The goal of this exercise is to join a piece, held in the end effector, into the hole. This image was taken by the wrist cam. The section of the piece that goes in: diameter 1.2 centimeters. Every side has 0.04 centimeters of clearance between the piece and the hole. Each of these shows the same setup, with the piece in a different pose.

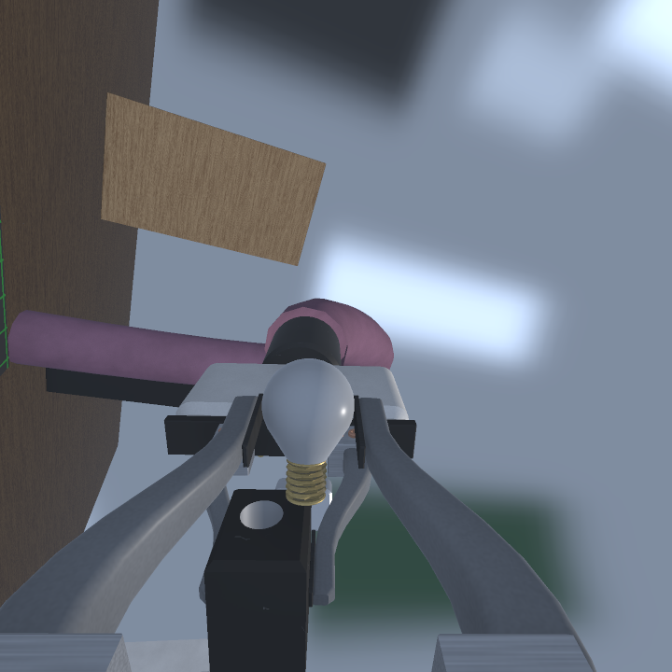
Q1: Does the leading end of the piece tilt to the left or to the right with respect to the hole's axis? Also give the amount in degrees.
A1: 2° left
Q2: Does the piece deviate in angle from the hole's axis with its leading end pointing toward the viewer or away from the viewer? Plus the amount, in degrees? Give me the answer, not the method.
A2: 10° toward
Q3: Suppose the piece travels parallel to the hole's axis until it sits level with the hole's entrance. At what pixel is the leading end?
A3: [305, 516]
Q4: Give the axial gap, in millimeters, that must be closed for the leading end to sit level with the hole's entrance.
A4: 6.8 mm

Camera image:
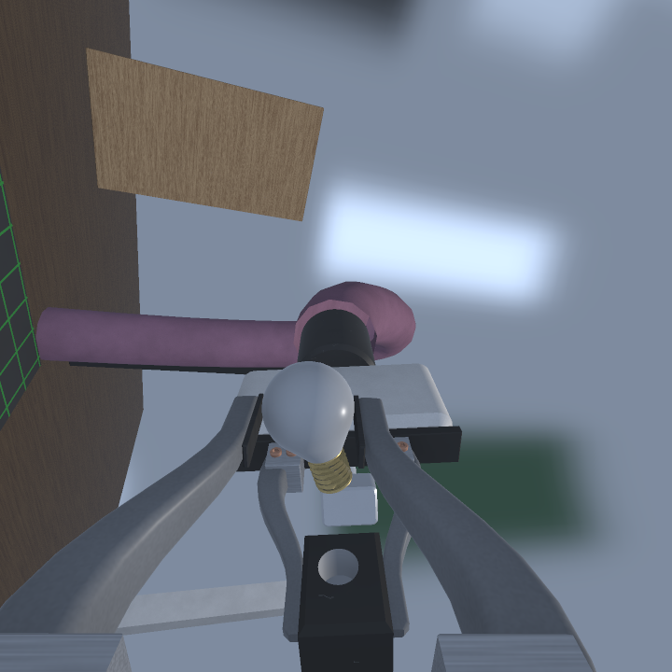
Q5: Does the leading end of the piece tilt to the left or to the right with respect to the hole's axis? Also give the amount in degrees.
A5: 14° right
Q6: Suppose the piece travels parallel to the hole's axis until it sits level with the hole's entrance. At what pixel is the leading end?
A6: [337, 540]
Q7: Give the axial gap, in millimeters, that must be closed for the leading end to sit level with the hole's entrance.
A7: 24.8 mm

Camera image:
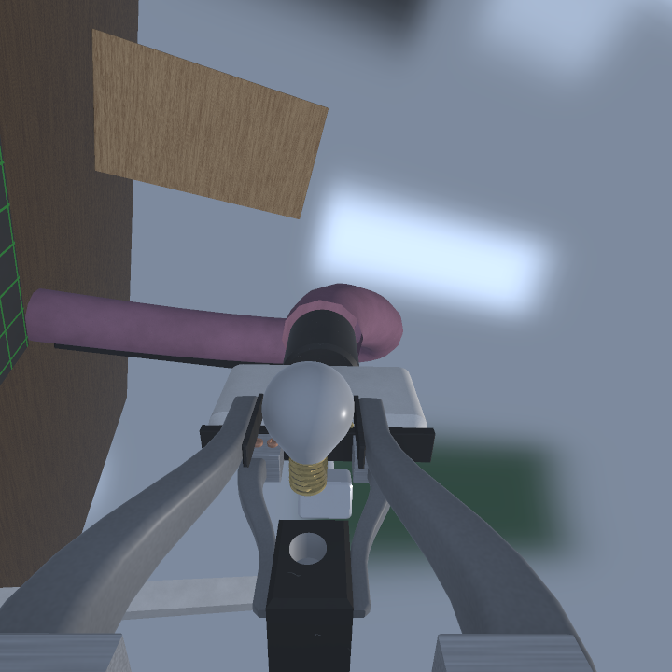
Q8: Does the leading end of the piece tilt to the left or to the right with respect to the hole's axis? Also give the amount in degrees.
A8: 0°
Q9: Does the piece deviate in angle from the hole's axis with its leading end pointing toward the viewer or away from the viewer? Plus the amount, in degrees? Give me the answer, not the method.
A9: 0°
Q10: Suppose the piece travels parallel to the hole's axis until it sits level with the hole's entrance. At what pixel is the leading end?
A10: [308, 547]
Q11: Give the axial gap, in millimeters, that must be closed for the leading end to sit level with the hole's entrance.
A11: 27.1 mm

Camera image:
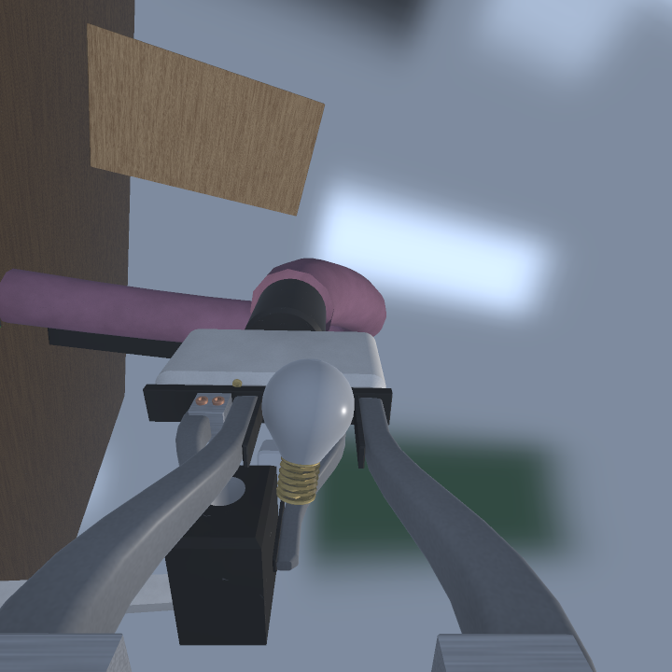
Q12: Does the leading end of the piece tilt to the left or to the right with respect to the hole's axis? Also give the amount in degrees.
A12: 10° left
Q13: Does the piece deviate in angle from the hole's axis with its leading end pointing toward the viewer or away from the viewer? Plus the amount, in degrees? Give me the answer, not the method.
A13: 15° toward
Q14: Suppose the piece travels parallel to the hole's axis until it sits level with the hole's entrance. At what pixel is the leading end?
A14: [295, 504]
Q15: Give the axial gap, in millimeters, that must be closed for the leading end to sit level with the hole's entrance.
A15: 3.4 mm

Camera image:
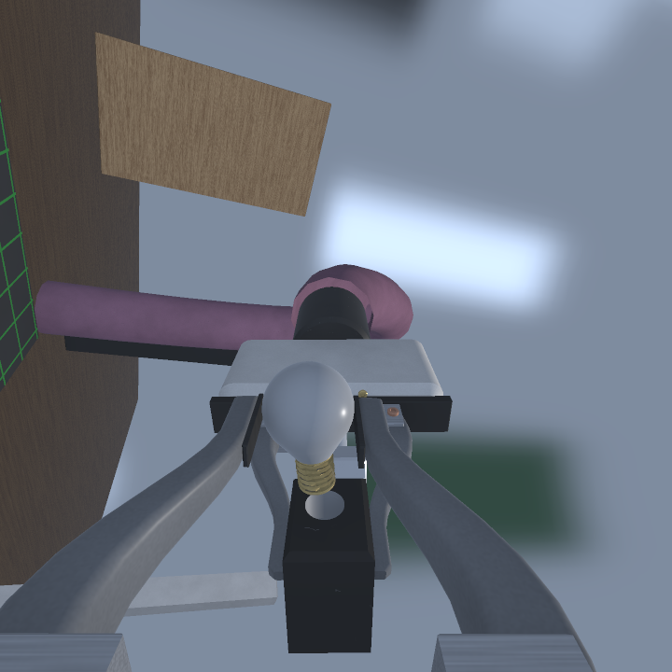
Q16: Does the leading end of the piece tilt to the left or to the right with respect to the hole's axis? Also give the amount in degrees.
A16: 4° right
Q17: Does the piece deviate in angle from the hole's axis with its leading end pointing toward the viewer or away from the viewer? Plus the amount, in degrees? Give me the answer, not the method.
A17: 0°
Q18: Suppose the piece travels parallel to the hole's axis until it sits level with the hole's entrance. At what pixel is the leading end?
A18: [317, 503]
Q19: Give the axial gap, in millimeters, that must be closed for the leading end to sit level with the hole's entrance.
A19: 8.6 mm

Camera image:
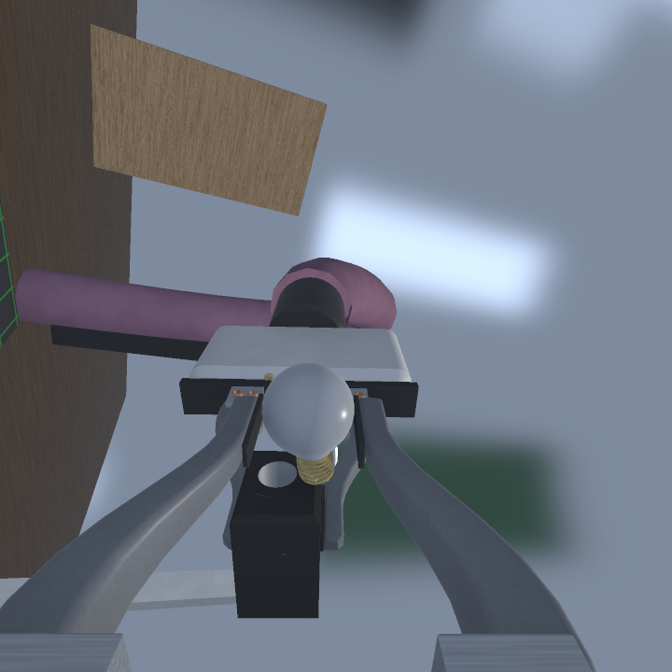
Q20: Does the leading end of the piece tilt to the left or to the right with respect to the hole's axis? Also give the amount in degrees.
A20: 6° right
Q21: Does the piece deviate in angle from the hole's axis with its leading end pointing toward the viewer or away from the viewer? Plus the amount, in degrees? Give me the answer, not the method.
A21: 12° away
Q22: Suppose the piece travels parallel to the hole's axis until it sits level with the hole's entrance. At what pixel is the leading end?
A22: [316, 475]
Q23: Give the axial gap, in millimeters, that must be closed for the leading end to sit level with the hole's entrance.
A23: 2.1 mm

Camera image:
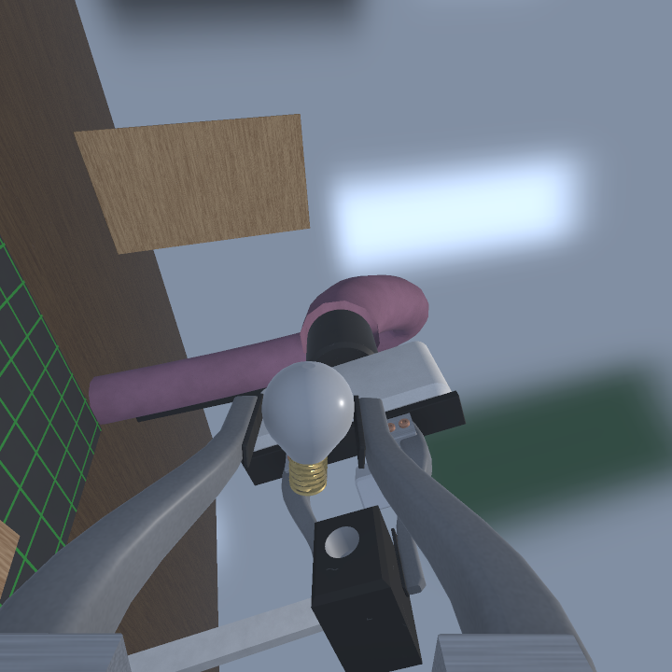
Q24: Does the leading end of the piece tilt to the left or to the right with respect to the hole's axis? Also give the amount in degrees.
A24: 19° left
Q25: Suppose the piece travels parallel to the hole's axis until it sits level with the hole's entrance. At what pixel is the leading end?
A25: [340, 554]
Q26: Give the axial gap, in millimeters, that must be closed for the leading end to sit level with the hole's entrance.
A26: 31.9 mm

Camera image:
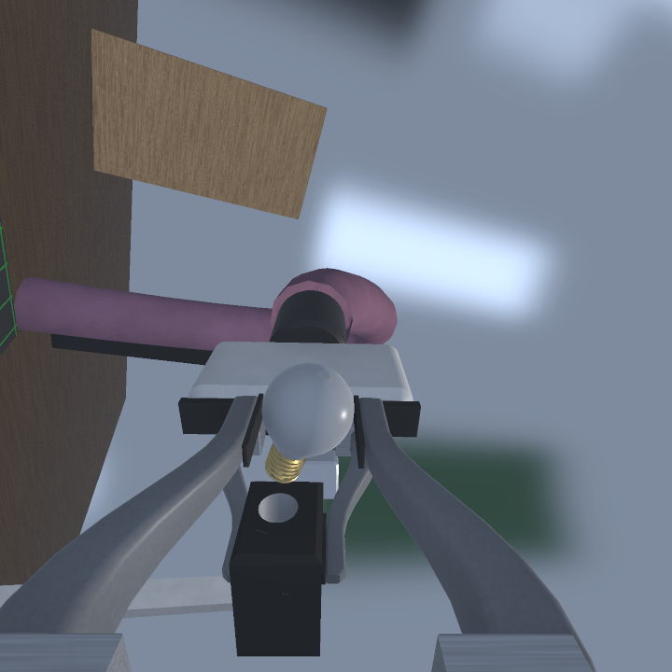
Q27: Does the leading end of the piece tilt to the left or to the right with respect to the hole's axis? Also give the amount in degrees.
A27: 17° left
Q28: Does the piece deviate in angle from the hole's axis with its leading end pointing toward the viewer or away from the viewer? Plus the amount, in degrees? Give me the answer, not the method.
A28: 14° away
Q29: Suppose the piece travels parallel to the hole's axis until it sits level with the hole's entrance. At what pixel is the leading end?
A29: [282, 496]
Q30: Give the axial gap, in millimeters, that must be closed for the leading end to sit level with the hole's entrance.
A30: 11.4 mm
